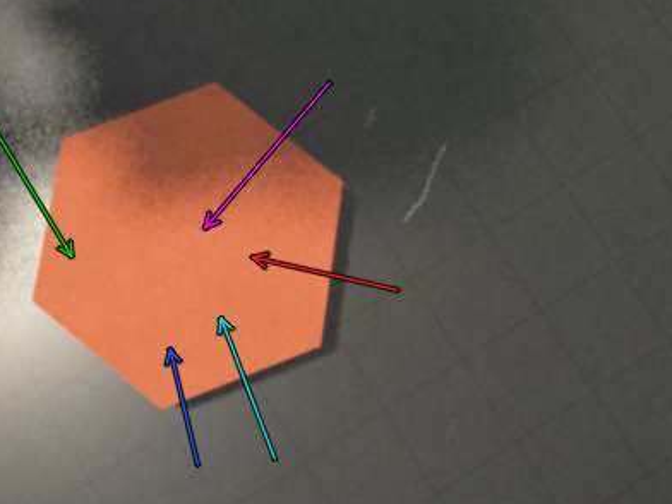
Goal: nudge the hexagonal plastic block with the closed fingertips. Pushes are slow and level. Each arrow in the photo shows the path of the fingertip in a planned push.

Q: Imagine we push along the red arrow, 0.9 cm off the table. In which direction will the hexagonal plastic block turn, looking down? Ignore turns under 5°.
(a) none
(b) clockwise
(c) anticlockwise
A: a
